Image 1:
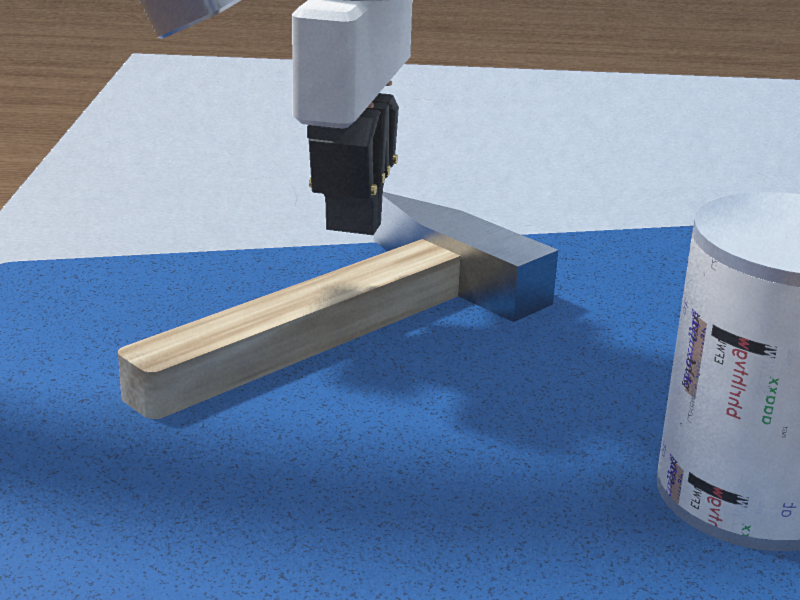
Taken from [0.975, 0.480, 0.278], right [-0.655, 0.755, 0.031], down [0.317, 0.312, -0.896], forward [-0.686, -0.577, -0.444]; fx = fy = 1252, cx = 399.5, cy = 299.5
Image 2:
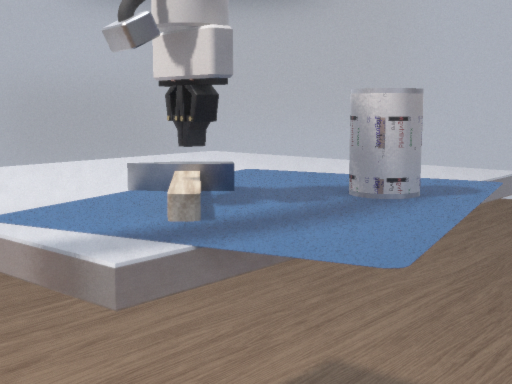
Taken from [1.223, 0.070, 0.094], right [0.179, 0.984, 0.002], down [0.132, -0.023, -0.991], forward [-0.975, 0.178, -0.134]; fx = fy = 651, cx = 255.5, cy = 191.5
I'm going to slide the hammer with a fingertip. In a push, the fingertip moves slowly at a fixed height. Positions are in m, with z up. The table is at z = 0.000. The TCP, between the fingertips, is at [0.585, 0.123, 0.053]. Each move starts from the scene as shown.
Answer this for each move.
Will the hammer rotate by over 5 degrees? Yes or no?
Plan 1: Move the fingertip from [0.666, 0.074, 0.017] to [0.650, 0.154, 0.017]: Yes
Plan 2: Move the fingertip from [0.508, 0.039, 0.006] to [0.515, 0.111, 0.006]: Yes
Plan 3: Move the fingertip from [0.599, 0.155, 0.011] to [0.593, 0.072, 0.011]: Yes
